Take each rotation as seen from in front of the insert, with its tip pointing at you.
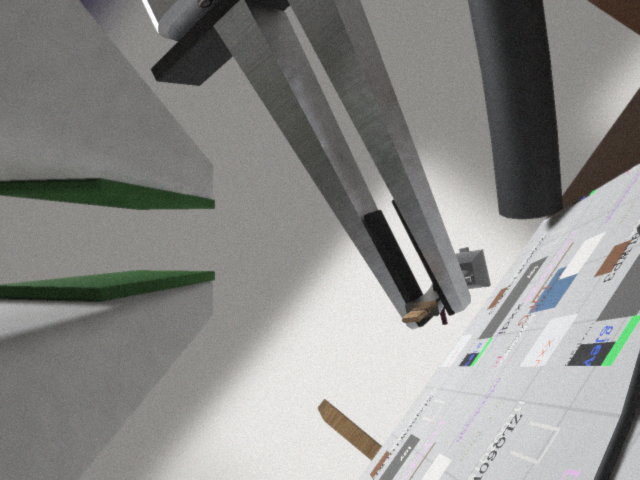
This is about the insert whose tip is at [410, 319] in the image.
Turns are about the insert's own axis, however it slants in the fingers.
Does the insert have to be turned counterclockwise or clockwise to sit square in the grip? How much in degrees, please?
15° counterclockwise
